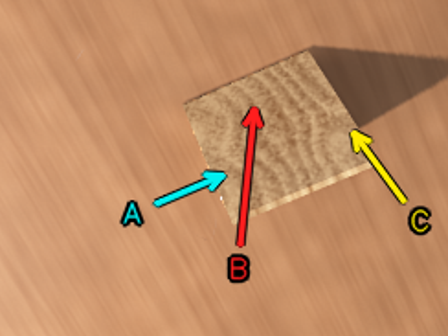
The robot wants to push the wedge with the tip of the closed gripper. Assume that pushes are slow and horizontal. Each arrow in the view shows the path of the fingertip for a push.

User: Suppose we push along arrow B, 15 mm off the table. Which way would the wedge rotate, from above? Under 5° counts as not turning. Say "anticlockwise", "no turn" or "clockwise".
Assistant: clockwise
